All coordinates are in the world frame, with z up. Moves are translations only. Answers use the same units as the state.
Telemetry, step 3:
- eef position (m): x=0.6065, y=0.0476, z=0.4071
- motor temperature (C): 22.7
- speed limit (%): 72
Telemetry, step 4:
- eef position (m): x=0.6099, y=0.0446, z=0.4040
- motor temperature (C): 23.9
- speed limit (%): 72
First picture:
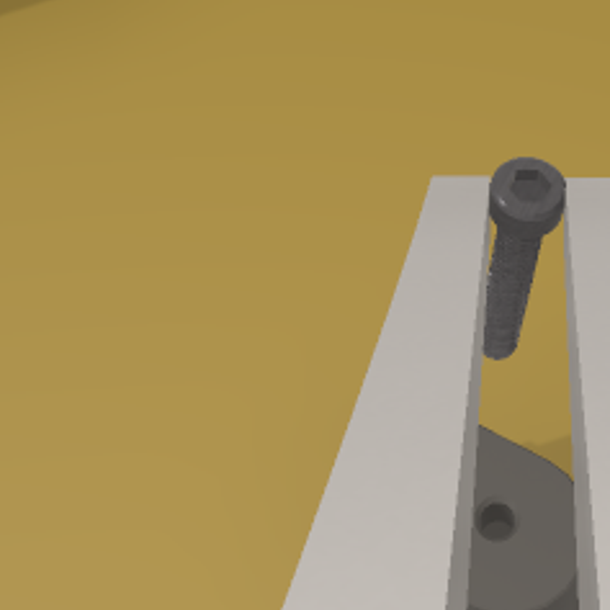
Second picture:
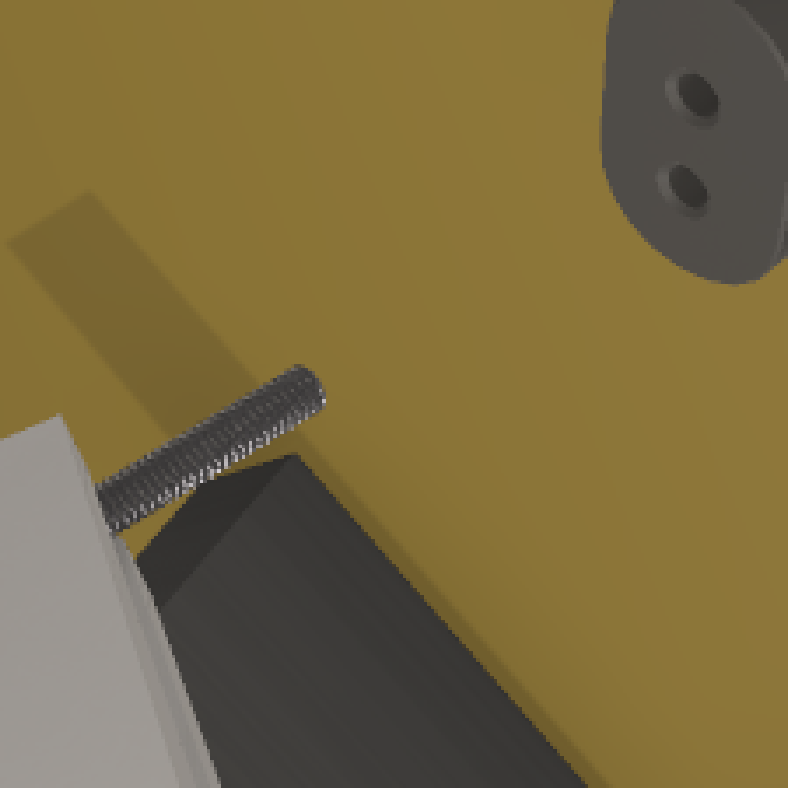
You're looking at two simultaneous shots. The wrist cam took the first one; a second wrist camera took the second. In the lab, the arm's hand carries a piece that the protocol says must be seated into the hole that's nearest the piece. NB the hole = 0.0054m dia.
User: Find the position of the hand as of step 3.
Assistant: x=0.6065, y=0.0476, z=0.4071
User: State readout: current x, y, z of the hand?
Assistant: x=0.6099, y=0.0446, z=0.4040
